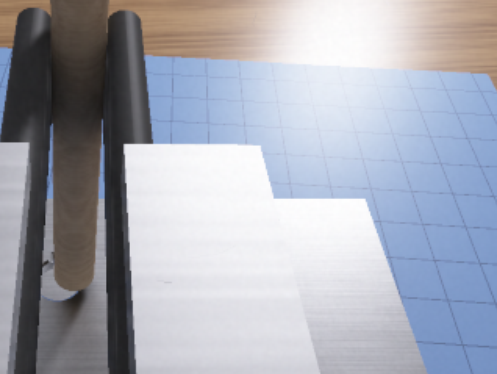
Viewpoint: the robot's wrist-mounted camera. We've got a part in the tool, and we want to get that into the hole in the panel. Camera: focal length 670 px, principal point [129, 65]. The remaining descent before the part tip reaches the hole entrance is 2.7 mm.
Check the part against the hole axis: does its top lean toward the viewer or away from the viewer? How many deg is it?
toward, 1 deg
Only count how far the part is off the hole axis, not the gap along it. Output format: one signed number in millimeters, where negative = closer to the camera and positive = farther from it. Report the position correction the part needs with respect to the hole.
0.9
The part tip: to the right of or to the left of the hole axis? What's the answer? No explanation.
right
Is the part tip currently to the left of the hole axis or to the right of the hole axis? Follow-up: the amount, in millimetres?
right, 3.4 mm
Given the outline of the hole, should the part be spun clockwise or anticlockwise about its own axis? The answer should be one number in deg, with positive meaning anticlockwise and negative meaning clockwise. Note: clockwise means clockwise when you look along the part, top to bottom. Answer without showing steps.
-2
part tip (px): [74, 273]
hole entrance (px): [58, 278]
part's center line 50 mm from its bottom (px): [77, 105]
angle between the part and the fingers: 90 deg
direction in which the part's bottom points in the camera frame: [-0.06, 0.77, 0.64]
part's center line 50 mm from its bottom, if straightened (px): [63, 103]
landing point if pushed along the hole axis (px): [74, 280]
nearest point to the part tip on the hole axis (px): [58, 271]
